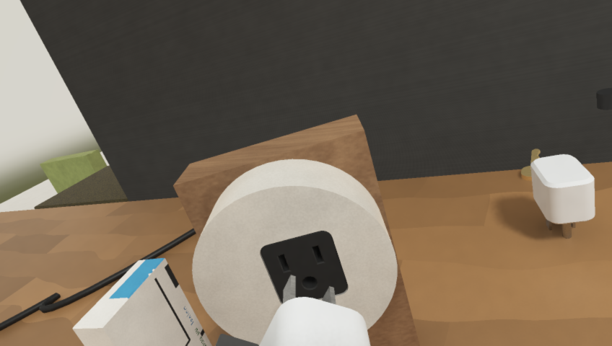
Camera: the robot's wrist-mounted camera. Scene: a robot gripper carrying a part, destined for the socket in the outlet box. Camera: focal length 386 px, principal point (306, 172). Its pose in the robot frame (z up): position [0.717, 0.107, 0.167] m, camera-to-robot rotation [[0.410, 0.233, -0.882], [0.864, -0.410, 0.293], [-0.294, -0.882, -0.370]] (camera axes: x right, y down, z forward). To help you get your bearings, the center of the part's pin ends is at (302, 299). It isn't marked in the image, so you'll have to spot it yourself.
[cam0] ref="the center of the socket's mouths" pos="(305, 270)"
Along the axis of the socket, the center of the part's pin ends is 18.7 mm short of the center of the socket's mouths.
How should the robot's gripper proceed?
Swing the part's rear end 4° toward the camera, pivoting on its leading end. Twist it 39° counterclockwise, as seen from its rear end. Move the part 0.8 mm right and 3.1 mm away from the camera. Then slide it straight in.
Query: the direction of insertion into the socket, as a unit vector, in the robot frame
[-0.90, 0.43, 0.00]
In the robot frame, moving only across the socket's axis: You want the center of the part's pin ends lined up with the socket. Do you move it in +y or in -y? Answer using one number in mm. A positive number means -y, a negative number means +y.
0.1
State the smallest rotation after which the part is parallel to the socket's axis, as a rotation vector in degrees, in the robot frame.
[-2, -4, 0]
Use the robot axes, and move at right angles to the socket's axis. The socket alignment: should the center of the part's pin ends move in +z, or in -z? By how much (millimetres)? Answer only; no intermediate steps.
-z, 3.2 mm
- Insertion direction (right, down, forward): [0.00, -0.39, 0.92]
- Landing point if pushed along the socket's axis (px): (302, 263)
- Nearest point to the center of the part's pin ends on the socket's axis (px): (304, 307)
